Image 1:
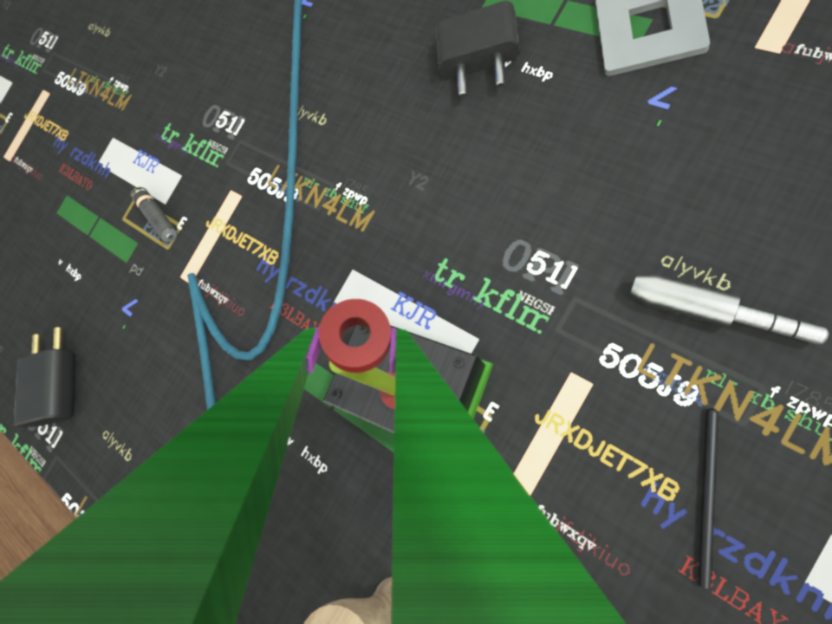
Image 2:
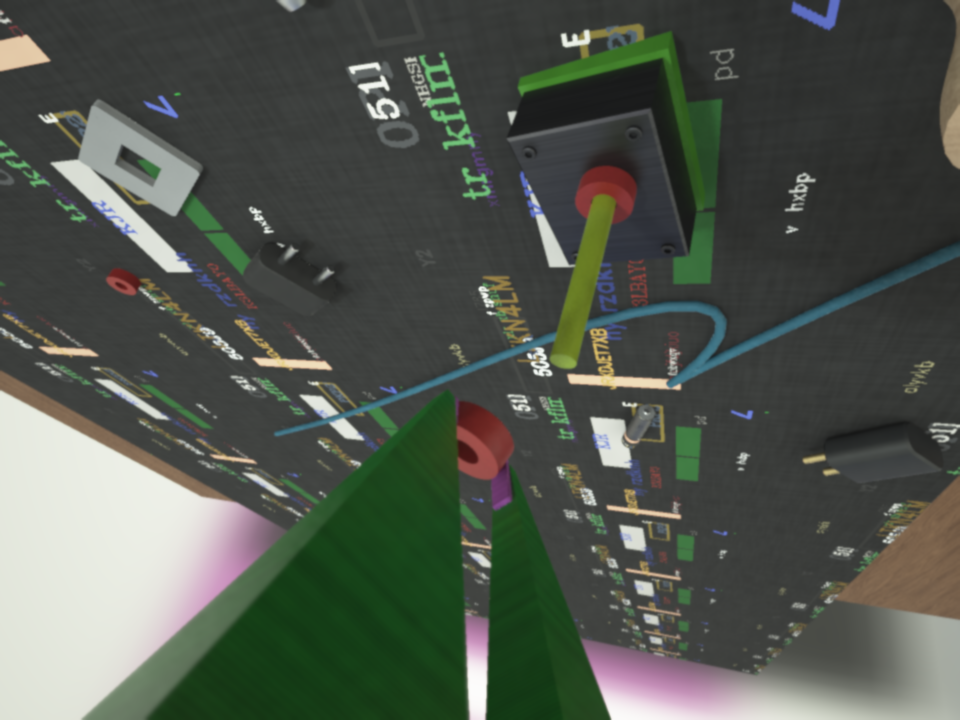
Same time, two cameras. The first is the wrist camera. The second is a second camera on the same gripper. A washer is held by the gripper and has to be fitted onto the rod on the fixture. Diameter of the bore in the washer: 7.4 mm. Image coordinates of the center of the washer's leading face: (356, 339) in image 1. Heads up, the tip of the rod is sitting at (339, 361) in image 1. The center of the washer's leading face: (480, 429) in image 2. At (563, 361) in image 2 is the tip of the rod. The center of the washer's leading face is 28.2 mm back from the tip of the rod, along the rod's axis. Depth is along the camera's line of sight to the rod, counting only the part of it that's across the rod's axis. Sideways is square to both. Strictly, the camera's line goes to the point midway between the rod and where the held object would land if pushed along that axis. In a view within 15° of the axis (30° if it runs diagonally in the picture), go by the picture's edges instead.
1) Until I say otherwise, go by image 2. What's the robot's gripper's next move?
Tilt the washer's back end 17° right and 11° away from the camera, pivoting on its leading end. Shift the washer 14.0 mm right and 12.4 mm away from the camera. Then push it straight on.
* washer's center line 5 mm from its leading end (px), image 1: (355, 334)
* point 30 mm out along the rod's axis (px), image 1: (287, 338)
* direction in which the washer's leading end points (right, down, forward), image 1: [-0.03, 0.32, 0.95]
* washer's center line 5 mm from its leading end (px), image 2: (468, 445)
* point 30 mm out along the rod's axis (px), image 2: (534, 472)
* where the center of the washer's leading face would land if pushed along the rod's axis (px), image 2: (514, 321)
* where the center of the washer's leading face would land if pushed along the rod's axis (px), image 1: (396, 362)

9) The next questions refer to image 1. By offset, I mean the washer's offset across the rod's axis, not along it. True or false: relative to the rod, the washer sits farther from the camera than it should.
False
